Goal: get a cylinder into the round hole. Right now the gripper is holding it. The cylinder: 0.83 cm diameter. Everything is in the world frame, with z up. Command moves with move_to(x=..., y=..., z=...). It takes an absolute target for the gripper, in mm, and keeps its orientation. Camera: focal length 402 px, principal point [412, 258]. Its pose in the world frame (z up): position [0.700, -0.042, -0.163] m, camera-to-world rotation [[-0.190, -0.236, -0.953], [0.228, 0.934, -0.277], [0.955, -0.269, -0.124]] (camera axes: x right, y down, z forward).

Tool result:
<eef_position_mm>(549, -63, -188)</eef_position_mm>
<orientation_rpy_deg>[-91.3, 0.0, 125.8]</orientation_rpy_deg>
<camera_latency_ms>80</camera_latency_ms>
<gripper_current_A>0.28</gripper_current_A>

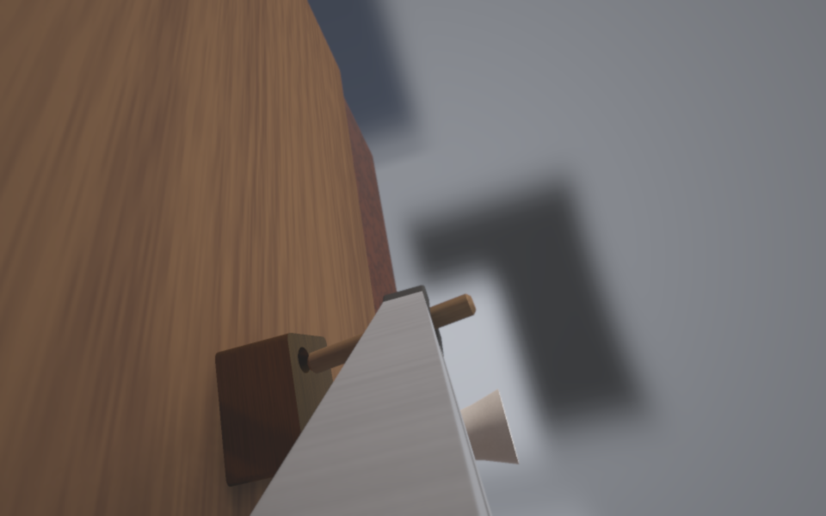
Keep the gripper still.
move_to(x=549, y=-63, z=-188)
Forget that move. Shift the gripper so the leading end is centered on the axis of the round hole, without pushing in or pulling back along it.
move_to(x=545, y=-66, z=-188)
